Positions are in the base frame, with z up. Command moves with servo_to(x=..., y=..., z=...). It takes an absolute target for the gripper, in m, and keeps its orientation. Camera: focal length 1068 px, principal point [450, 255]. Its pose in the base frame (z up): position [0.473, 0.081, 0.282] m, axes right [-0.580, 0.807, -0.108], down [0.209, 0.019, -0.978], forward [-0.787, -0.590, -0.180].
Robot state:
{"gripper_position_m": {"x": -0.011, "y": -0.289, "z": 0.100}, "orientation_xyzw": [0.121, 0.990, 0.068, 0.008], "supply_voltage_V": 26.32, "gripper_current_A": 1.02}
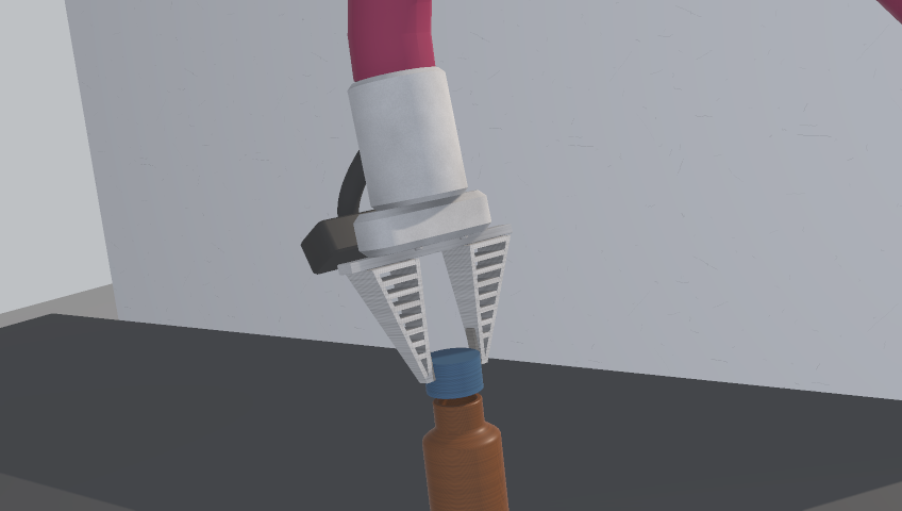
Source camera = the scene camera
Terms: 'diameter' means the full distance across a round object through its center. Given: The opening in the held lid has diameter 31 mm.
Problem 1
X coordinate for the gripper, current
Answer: -0.011 m
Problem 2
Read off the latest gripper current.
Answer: 1.02 A
